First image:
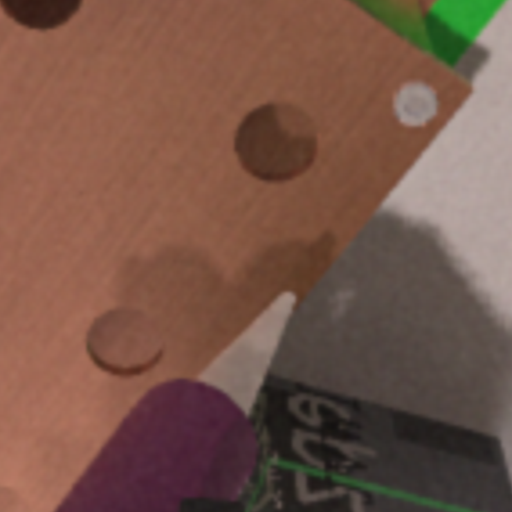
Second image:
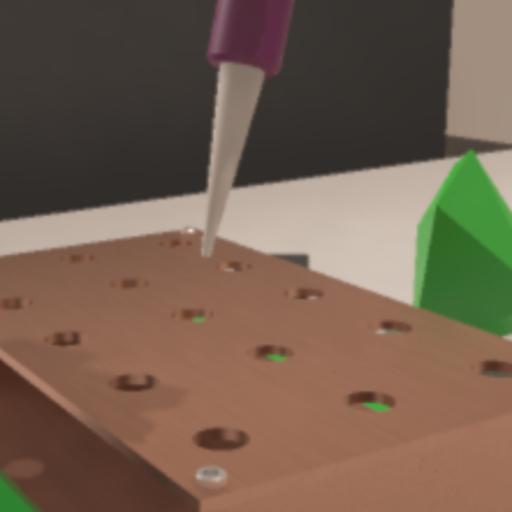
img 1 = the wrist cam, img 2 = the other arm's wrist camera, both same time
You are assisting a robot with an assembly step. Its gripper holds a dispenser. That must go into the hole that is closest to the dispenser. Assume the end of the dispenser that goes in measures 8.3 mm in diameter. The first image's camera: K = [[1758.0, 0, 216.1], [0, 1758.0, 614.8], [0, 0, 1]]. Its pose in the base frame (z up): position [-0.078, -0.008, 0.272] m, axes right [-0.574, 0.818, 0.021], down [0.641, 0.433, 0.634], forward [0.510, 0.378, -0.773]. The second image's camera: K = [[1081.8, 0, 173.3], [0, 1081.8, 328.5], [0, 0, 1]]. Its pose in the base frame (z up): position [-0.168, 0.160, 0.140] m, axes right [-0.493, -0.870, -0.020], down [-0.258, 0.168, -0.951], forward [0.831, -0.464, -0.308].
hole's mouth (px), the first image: x=277, y=143
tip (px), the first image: x=288, y=298
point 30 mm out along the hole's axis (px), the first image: x=289, y=251
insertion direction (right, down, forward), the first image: [-0.02, -0.63, 0.77]
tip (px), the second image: x=205, y=256
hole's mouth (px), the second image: x=221, y=438
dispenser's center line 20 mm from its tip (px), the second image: x=226, y=149
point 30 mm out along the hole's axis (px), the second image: x=220, y=289
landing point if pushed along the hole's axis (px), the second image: x=207, y=436
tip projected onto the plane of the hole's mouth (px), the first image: x=274, y=163
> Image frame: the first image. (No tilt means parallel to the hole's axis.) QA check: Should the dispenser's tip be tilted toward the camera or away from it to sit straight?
The tip should be tilted 7° toward the camera.
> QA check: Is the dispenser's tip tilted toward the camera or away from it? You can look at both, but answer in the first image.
The tip is tilted 7° away from the camera.
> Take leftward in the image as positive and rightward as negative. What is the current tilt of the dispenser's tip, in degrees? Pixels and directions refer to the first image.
-18°
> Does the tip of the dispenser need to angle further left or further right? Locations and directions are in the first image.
Further left
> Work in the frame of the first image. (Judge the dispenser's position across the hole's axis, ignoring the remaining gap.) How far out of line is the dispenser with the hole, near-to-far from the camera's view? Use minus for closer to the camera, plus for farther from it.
+3 mm
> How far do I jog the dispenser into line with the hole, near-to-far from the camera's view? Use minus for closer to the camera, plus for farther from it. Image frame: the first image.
-3 mm
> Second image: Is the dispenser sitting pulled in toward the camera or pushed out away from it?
Pushed out away from the camera, 1 mm.
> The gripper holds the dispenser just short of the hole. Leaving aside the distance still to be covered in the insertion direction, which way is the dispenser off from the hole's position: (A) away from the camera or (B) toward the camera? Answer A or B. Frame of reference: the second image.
A
